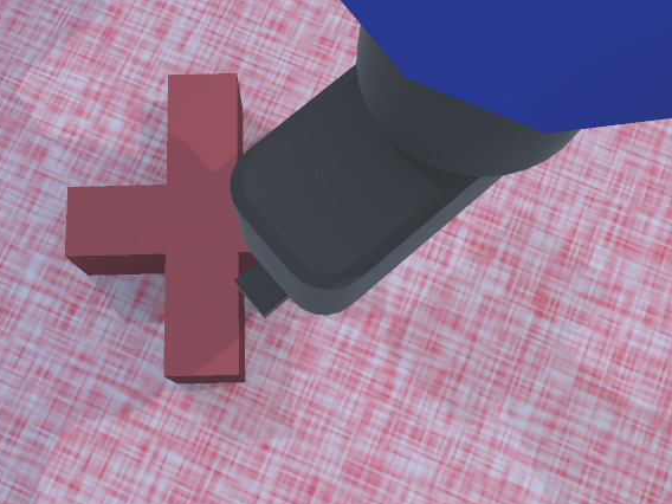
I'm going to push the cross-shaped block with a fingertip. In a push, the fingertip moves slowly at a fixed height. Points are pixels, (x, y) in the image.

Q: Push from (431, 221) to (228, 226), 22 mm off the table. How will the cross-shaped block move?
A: It slides along with almost no turn.
